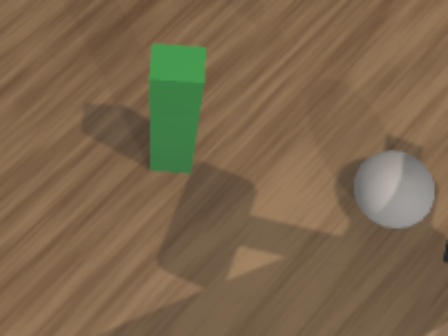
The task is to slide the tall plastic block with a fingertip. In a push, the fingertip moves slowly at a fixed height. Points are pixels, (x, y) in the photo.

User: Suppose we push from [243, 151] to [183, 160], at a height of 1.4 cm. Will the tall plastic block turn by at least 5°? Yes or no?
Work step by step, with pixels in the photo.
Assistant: In the photo, it goes mostly left.
The center of mass is at [174, 117]. Projected to the push's height, it's at [172, 149].
The push's line passes below the center of mass.
Pushing left, below the center of mass, turns it clockwise.
Answer: Yes
